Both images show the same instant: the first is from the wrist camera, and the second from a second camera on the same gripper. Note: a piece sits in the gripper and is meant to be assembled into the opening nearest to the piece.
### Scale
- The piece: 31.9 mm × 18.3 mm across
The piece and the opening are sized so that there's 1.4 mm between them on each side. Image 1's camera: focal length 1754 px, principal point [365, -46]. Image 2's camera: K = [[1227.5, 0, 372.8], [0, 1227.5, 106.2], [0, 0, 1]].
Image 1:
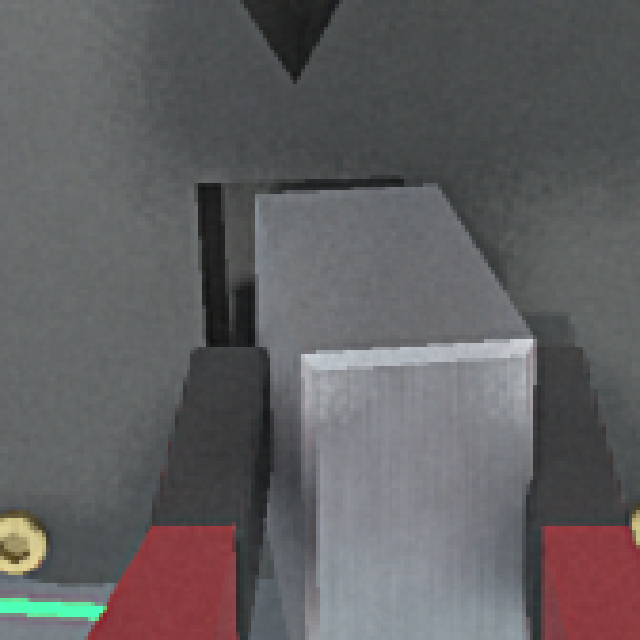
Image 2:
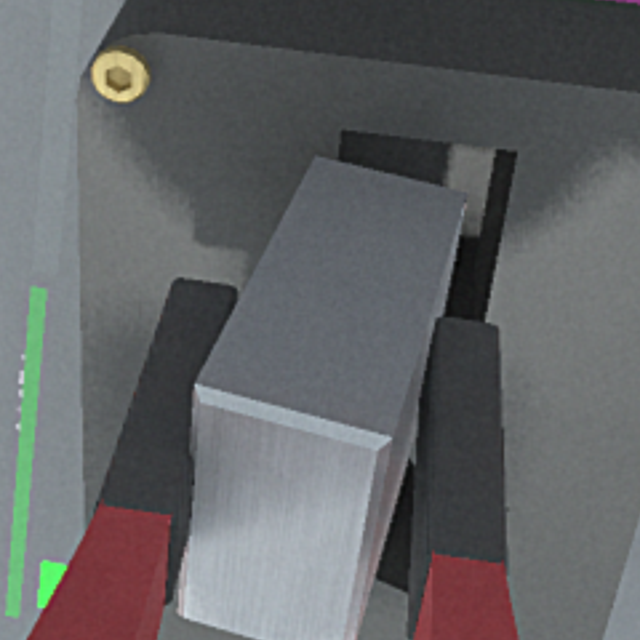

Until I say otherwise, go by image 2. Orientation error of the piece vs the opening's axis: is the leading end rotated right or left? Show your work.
Leading end at [375, 276]
30 mm back along its center line: [308, 450]
If it were straight, that would be at [355, 456]
The difference has a component of 48.0 px left
At about 9.8 px/mm, that's 48.0 / 9.8 = 4.9 mm
Its rear end leans asin(4.9 / 30) = 9° that way, so its leading end points right
Final answer: Right

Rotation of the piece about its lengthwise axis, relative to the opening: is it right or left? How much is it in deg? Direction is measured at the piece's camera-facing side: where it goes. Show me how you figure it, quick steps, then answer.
Across its leading end, its midline runs from [311, 260] to [439, 293]
Matched to the opening, that would run from [311, 262] to [439, 291]
So it's rolled about 2° right
Final answer: Right, 2°

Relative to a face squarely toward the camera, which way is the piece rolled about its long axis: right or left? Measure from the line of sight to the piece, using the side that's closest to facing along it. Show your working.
Across its leading end, its midline runs from [311, 260] to [439, 293]
Square to the camera, that would run from [313, 252] to [437, 301]
So it's rolled about 9° left
Final answer: Left

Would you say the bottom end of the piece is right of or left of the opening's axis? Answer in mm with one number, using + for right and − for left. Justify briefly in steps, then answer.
Leading end at [375, 276], opening at [411, 258]
Gap along the axis ≈ 2.8 mm
Pushed straight in, it lands at [376, 262]
Its miss has a component of 34.7 px left
Scale that way ≈ 8.02 px/mm
Offset = 34.7 / 8.02 = 4.3 mm
Final answer: -4.3

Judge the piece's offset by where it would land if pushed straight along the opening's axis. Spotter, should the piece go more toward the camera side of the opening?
Yes
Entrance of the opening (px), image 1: [306, 340]
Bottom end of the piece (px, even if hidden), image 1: [346, 337]
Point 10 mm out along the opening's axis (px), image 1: [301, 382]
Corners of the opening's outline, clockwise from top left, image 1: [196, 183], [402, 177], [412, 492], [213, 497]
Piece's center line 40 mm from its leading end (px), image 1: [417, 532]
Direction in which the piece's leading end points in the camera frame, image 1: [-0.15, -0.17, 0.97]
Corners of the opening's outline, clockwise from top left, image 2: [340, 129], [518, 151], [475, 374], [317, 354]
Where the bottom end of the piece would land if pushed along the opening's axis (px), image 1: [347, 326]

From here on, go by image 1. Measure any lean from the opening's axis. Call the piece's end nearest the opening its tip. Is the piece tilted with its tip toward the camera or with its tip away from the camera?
It's tilted 2° with its tip away from the camera.

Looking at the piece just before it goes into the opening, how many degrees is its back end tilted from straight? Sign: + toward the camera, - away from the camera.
+2°
